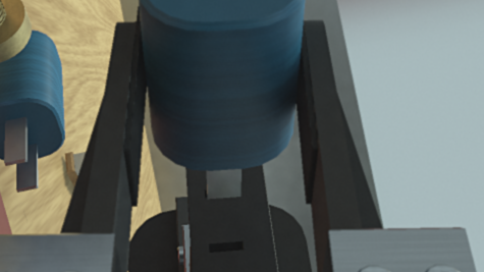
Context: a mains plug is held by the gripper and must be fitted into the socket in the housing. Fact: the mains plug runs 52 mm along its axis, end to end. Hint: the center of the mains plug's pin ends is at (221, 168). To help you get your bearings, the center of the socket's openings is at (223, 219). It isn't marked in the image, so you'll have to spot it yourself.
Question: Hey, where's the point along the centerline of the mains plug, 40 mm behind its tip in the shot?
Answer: (220, 18)
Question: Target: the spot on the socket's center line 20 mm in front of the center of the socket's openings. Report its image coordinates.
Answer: (223, 158)
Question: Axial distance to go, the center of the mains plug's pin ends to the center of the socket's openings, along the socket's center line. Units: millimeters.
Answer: 12.1 mm
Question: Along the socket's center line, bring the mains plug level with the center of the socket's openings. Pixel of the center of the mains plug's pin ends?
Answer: (221, 203)
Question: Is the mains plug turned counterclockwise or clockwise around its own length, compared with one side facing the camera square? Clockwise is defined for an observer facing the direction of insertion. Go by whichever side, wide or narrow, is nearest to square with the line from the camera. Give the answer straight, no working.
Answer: counterclockwise
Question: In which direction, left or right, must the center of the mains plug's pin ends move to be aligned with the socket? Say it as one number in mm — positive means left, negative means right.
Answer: -0.4
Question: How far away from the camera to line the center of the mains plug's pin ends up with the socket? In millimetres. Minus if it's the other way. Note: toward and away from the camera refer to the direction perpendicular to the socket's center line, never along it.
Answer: -3.6
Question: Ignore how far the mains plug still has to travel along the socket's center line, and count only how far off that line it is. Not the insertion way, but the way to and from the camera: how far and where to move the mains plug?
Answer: 3.6 mm closer to the camera
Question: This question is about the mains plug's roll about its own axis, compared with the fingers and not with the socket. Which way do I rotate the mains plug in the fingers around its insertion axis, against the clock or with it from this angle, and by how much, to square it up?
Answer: With the clock, 4°
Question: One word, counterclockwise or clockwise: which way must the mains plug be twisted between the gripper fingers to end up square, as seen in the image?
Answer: clockwise
